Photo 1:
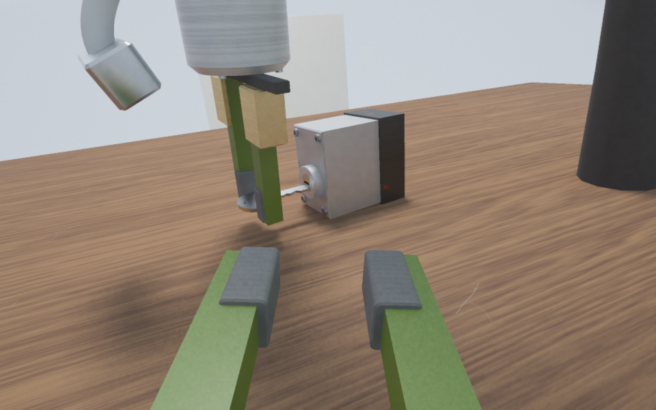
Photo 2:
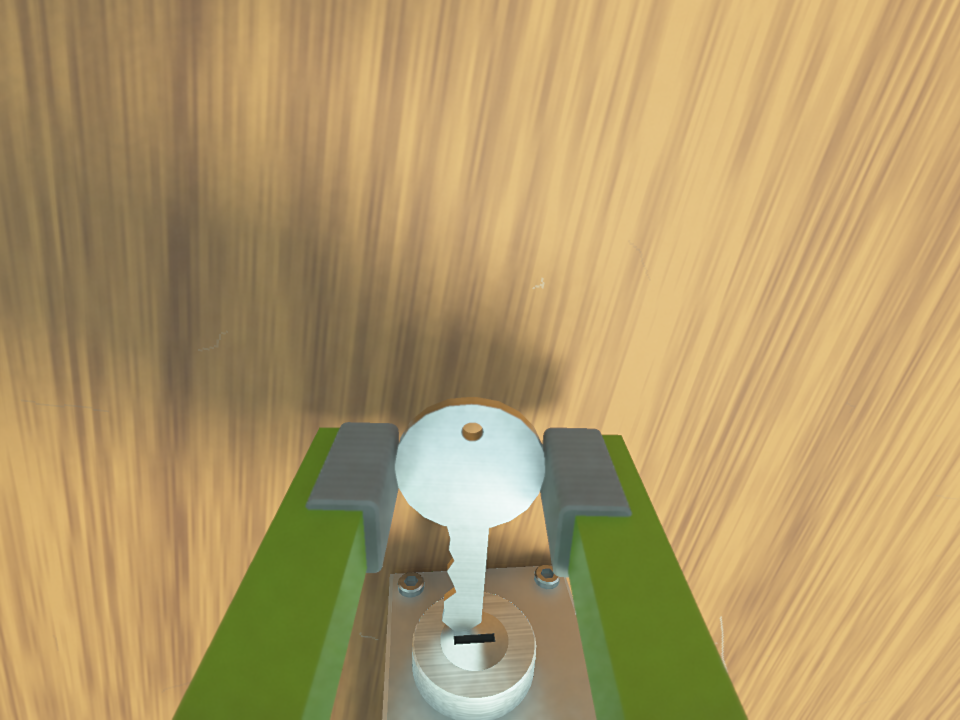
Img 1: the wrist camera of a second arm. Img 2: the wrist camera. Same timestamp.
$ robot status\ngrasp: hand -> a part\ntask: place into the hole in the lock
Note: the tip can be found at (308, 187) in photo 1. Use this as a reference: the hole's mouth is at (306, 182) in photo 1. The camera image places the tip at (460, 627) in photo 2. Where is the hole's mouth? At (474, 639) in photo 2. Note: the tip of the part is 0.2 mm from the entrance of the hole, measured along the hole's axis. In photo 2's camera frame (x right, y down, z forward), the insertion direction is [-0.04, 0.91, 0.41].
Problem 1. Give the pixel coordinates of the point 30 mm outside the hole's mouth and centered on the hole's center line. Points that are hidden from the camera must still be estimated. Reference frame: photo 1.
(271, 192)

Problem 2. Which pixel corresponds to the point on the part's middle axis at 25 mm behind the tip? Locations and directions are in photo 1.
(278, 195)

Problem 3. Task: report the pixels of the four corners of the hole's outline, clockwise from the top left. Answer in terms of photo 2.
(453, 636), (494, 633), (495, 642), (454, 645)

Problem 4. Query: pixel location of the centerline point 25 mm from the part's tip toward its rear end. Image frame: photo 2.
(466, 538)

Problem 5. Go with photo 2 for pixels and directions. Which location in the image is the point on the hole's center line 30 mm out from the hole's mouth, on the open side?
(480, 528)

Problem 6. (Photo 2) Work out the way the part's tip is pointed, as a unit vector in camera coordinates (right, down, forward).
[-0.06, 0.91, 0.41]

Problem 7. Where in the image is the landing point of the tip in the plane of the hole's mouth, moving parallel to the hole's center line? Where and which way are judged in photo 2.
(460, 628)

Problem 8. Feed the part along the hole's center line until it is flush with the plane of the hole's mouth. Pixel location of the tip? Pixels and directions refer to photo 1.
(308, 187)

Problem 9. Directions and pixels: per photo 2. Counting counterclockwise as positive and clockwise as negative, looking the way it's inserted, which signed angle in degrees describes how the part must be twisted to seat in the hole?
6°

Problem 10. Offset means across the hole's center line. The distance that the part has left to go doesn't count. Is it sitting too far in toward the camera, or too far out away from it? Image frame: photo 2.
Too far out away from it

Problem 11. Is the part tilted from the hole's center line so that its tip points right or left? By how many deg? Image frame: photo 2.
1° left

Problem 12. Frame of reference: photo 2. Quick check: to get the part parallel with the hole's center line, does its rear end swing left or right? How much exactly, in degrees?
1° left

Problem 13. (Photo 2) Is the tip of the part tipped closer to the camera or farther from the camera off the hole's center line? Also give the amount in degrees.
0°
